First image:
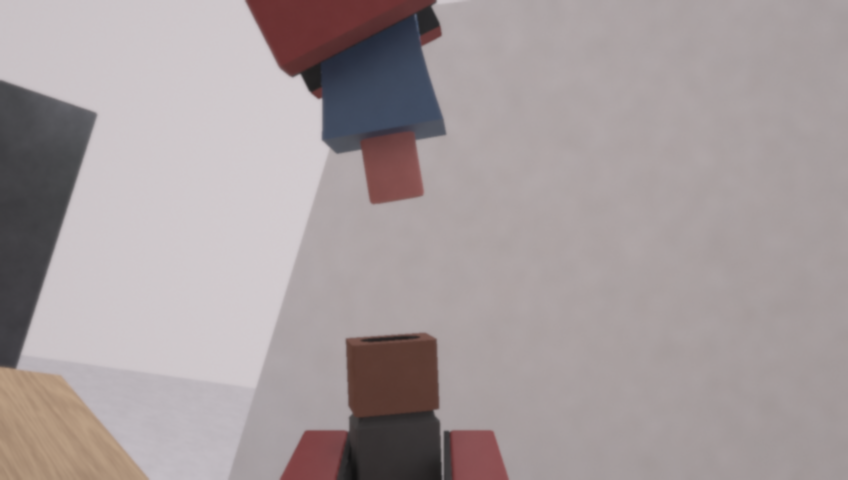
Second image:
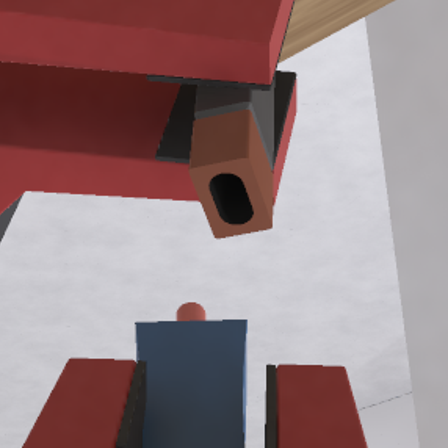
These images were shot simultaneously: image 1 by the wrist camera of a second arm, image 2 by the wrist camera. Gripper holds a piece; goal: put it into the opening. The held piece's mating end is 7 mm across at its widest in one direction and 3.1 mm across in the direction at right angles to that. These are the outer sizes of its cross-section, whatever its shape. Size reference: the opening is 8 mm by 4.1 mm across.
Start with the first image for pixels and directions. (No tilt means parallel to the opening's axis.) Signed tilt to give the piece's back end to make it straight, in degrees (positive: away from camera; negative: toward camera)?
-5°

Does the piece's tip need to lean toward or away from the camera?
It needs to lean away from the camera.

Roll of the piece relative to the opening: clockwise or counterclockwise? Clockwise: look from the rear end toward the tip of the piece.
clockwise

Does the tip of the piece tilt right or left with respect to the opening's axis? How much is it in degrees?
right, 7 degrees

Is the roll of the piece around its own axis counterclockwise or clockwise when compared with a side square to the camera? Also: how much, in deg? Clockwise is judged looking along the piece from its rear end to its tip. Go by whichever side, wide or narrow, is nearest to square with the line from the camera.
clockwise, 5 degrees

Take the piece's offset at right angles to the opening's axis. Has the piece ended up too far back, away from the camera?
No
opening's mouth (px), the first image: (390, 338)
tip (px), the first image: (397, 199)
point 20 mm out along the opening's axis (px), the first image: (384, 186)
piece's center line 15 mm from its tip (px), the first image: (378, 83)
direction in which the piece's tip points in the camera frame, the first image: [0.16, 0.98, -0.06]
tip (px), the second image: (191, 327)
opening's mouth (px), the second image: (231, 199)
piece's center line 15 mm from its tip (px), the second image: (193, 432)
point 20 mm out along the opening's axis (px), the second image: (224, 329)
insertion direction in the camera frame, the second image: [0.04, -0.57, 0.82]
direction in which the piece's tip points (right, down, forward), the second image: [-0.04, -0.46, 0.89]
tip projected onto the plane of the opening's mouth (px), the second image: (200, 211)
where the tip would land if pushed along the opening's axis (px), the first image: (402, 342)

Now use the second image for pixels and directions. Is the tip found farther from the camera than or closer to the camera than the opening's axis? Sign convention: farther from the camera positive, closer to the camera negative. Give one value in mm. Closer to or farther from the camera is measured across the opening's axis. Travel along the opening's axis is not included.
+2

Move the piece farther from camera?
No

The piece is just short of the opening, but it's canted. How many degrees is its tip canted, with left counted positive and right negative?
+4°
